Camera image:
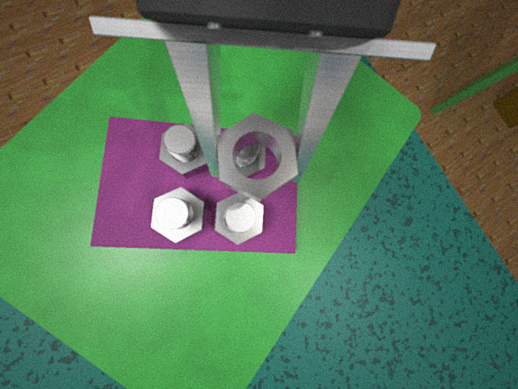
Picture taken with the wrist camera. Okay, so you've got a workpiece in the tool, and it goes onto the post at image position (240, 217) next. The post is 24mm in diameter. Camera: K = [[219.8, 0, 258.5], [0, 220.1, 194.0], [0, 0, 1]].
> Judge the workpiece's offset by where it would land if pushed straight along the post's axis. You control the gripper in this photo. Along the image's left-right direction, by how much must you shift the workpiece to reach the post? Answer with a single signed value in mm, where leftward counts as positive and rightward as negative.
+7.0 mm
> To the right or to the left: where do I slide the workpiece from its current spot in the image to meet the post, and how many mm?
To the left, 7.0 mm
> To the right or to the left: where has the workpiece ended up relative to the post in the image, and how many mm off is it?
To the right, 7.0 mm
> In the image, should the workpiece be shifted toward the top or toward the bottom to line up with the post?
Toward the bottom
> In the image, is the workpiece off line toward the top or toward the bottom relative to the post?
Toward the top
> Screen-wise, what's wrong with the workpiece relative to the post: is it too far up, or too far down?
It's too far up on the screen.
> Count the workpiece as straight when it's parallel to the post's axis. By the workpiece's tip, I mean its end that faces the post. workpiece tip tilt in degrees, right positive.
6
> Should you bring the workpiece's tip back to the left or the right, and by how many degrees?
The left, 6°
